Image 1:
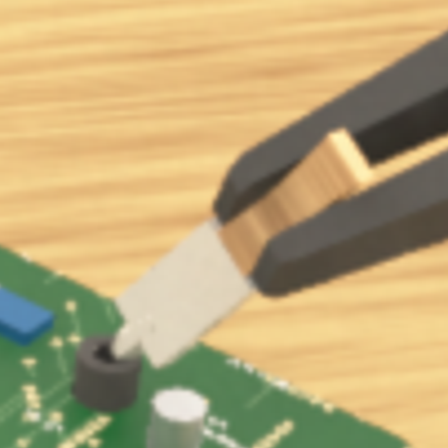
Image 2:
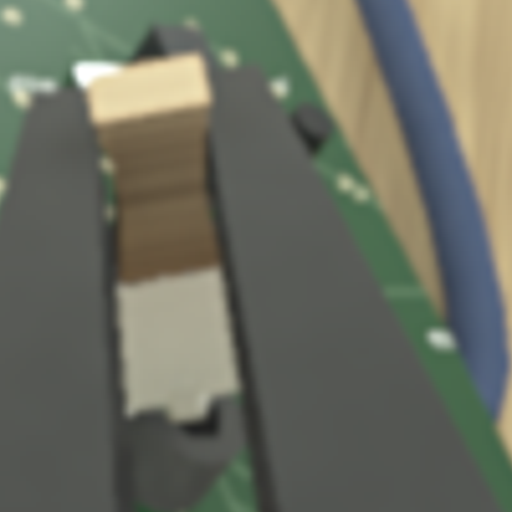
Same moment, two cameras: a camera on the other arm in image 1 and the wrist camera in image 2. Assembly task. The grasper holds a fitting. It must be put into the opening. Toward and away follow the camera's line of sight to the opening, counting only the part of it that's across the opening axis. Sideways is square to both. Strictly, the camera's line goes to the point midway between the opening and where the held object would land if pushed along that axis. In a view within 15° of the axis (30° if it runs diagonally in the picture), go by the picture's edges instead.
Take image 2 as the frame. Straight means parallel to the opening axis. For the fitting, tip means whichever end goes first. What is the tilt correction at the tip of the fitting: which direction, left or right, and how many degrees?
Left, 16°
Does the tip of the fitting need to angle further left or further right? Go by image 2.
Further left
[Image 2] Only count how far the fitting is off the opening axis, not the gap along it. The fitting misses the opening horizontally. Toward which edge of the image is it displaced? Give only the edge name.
left
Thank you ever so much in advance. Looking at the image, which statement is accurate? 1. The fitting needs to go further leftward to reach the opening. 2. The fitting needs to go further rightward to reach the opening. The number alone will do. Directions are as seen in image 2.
2
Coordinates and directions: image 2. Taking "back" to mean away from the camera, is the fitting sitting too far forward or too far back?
too far forward
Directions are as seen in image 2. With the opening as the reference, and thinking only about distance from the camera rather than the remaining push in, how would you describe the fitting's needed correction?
Further from the camera
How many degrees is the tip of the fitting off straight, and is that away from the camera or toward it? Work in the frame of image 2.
30°, away from the camera
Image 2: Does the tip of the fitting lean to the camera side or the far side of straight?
It leans to the far side, by 30°.
